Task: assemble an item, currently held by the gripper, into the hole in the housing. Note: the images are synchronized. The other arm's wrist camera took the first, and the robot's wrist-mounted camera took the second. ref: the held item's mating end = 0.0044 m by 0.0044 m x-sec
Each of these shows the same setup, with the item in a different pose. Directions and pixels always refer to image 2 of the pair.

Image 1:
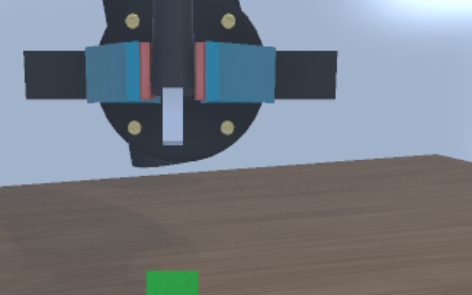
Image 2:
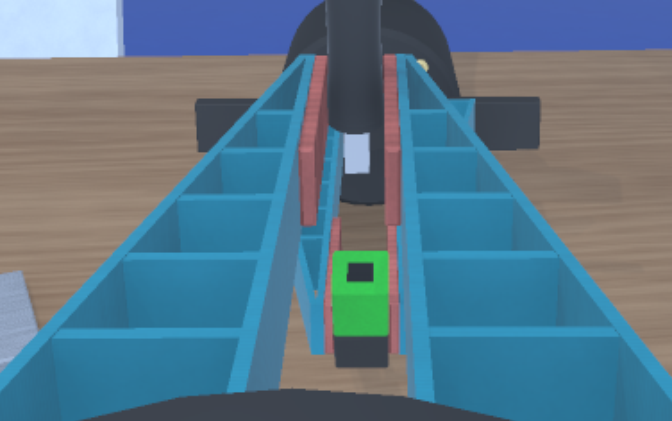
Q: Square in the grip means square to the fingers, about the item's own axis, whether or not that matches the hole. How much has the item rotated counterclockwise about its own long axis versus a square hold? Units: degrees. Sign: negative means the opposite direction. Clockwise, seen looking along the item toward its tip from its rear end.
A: 0
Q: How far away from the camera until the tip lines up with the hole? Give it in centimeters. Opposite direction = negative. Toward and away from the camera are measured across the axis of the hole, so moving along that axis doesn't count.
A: 0.0
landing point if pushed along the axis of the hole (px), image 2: (360, 272)
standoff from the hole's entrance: 2.9 cm

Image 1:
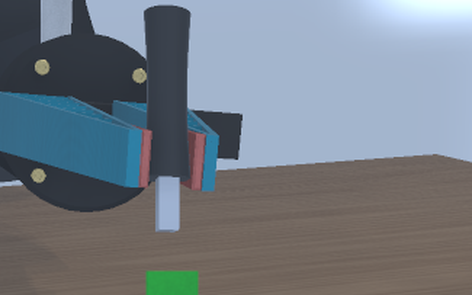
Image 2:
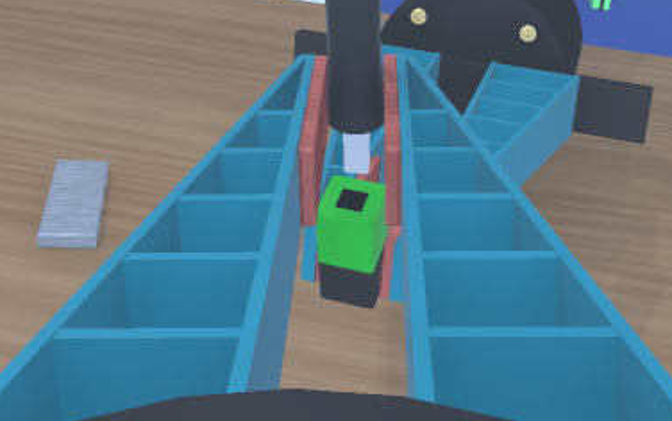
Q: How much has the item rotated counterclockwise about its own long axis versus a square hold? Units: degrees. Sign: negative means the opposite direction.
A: -2
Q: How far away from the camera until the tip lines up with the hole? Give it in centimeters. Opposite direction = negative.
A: 0.0
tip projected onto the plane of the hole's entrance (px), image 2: (358, 201)
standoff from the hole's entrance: 0.9 cm

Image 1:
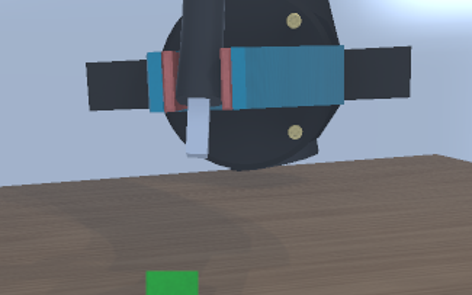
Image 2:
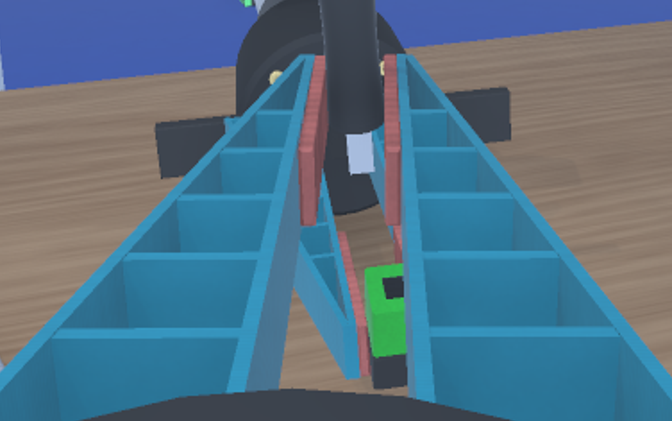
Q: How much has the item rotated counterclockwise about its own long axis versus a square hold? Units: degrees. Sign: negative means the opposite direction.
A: 6
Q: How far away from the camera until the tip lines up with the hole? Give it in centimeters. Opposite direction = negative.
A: -0.8
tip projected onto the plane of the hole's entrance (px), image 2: (363, 255)
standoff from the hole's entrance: 2.4 cm

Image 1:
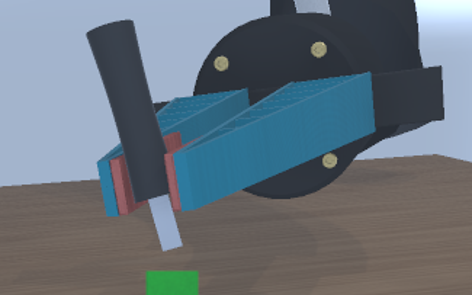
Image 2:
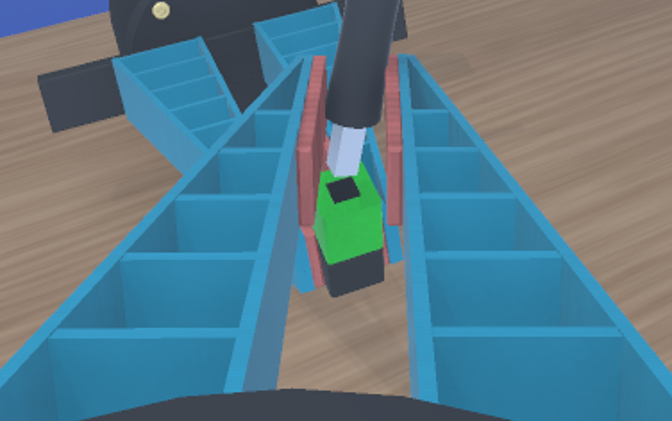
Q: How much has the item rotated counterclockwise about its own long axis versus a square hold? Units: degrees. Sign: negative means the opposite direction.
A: 22
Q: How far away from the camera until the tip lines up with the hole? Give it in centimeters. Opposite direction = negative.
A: 0.0
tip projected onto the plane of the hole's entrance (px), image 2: (343, 189)
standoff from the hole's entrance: 0.5 cm

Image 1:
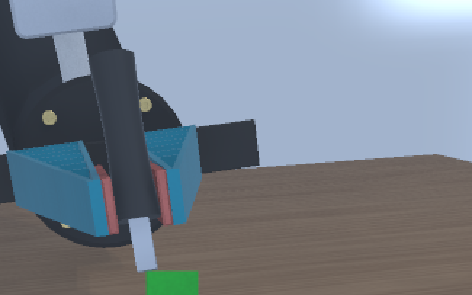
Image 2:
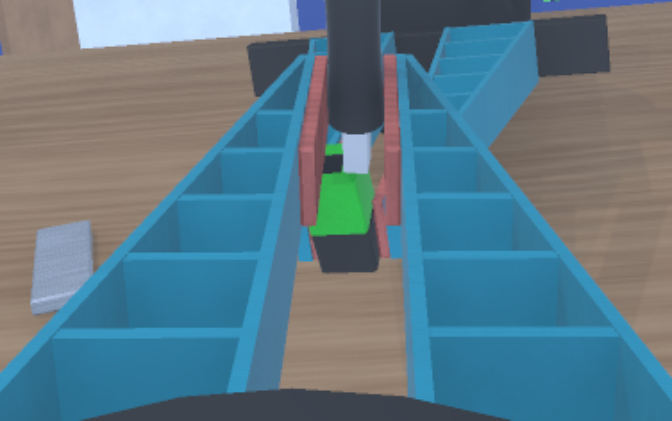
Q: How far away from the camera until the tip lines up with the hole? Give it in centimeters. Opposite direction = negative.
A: 0.3
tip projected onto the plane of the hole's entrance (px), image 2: (357, 167)
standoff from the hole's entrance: 0.1 cm
